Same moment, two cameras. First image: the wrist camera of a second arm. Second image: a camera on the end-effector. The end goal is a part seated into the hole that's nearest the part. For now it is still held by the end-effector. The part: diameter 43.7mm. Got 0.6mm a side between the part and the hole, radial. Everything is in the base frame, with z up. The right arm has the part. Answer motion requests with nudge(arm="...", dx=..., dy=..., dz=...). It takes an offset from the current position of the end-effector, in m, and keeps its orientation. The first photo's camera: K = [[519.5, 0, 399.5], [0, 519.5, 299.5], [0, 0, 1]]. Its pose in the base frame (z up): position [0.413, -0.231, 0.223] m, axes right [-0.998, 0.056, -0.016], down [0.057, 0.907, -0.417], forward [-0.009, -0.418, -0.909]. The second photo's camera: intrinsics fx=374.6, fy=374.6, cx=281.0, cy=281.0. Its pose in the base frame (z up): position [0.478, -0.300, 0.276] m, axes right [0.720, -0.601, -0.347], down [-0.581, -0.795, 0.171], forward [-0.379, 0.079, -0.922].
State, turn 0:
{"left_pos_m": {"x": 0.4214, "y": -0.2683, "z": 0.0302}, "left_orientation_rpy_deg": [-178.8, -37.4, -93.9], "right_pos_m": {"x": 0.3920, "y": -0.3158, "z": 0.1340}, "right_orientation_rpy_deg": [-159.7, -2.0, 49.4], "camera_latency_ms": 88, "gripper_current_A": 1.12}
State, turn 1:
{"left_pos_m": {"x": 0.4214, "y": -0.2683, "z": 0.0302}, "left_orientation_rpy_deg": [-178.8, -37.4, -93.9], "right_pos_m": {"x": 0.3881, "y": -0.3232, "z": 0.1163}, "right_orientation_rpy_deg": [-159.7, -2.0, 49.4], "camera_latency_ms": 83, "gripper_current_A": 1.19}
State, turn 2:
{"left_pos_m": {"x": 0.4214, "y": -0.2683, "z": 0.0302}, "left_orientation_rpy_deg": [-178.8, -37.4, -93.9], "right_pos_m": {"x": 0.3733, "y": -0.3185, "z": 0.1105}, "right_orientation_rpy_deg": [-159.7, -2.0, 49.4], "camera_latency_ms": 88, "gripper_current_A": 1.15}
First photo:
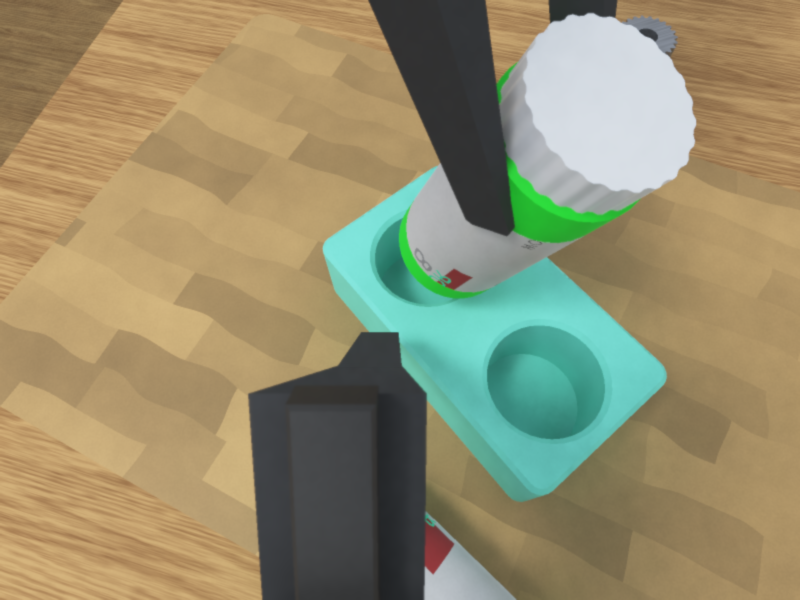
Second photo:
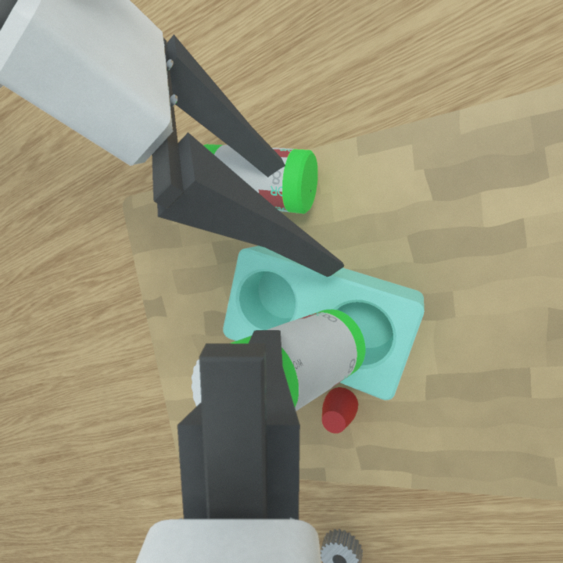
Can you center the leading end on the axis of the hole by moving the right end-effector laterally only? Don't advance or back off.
nudge(arm="right", dx=0.0085, dy=-0.0074, dz=0.0000)
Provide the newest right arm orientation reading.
[-159.7, -2.0, 49.4]
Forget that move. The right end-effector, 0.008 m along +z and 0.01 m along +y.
nudge(arm="right", dx=0.0000, dy=0.0100, dz=0.0080)
